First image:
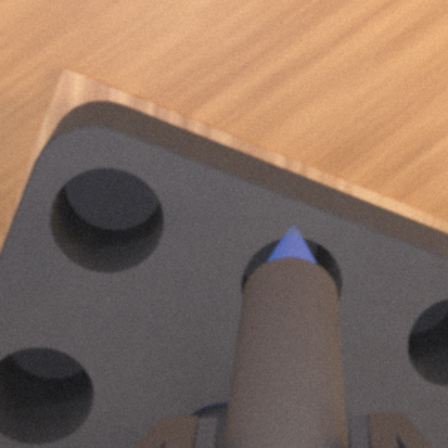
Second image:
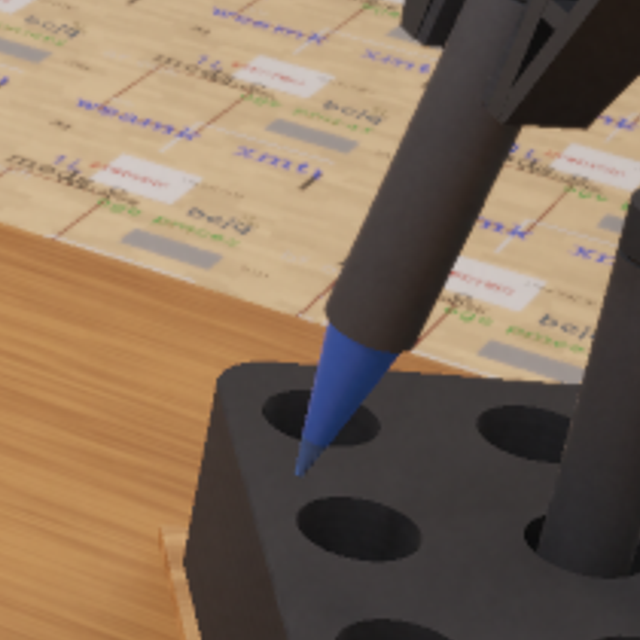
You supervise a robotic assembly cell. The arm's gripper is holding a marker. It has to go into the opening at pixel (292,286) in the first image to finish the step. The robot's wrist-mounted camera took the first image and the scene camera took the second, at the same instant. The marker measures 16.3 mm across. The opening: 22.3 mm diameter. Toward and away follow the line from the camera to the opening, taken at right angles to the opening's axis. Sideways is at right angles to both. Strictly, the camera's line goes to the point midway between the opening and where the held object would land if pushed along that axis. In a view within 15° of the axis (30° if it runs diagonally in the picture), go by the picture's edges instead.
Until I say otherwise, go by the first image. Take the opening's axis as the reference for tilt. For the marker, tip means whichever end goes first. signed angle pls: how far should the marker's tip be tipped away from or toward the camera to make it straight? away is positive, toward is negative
+5°
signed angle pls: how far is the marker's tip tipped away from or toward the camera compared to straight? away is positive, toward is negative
-5°
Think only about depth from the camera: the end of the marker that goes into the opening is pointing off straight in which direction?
Toward the camera
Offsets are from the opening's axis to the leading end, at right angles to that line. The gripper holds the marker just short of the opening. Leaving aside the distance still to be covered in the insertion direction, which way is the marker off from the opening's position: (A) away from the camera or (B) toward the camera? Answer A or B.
B
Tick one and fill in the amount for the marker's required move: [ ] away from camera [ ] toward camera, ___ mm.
Away from camera, 15.9 mm
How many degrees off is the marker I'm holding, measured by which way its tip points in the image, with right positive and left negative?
11°
